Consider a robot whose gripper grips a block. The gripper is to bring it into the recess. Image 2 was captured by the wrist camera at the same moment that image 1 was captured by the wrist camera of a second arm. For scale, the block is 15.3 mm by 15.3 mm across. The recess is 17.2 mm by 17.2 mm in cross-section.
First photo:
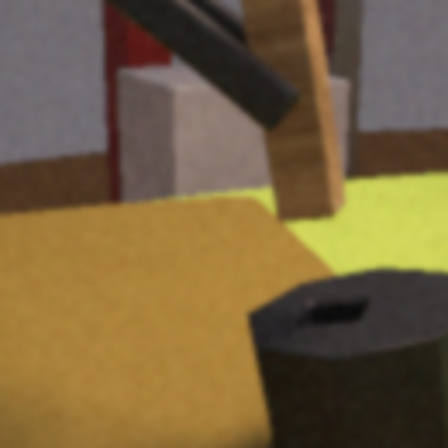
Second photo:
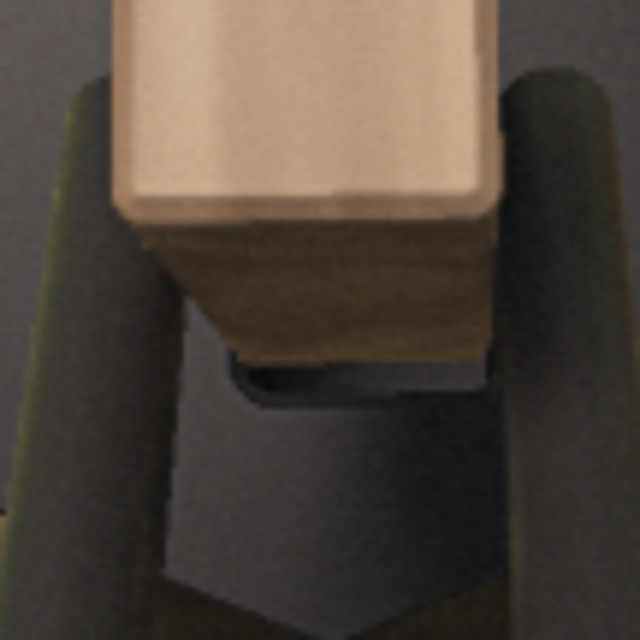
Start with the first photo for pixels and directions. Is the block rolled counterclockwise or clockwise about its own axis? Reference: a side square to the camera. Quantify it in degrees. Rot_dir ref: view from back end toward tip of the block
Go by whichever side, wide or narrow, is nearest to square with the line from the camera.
Can't tell exactly from this view: probably between 23 deg clockwise and 5 deg counterclockwise. I'd look again from closer, or from another side.

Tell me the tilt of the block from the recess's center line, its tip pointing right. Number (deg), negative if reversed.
-2

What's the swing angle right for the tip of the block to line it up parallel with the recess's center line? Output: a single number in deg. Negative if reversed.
2

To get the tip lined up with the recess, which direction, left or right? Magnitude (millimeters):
Right, 0.6 mm

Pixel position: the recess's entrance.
[332, 311]

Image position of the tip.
[313, 214]

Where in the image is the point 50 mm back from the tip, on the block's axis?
[282, 22]

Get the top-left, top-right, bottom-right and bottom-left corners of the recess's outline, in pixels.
[309, 301], [369, 297], [356, 321], [293, 325]

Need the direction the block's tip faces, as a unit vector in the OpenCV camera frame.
[0.17, 0.90, 0.40]

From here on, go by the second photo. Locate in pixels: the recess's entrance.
[368, 265]

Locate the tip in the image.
[360, 236]

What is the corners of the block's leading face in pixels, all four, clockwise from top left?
[247, 126], [471, 122], [475, 347], [248, 350]

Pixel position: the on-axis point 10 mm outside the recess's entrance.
[366, 252]

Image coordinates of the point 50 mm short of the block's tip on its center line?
[323, 100]

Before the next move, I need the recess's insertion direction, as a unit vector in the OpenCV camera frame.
[0.03, 0.14, 0.99]

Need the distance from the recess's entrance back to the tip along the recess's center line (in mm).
27.3 mm

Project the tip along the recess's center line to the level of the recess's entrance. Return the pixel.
[368, 274]

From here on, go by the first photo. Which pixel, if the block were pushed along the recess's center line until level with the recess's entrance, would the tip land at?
[330, 311]
